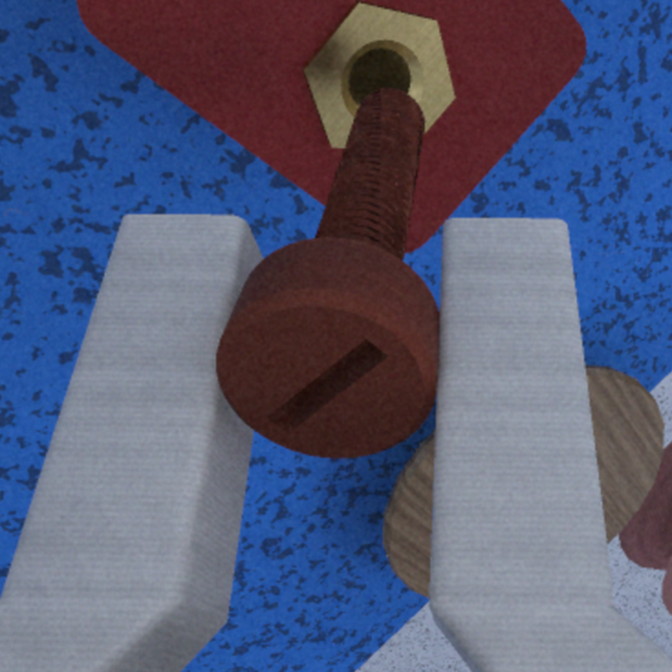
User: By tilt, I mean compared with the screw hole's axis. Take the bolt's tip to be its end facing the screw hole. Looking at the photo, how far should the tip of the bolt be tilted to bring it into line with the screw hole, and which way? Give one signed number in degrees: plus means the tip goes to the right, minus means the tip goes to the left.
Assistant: -24°

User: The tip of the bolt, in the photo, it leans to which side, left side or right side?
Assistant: right

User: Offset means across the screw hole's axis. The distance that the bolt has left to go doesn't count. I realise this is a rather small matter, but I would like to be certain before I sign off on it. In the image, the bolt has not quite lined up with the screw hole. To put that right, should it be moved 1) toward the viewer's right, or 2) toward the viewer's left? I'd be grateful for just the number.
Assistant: 1
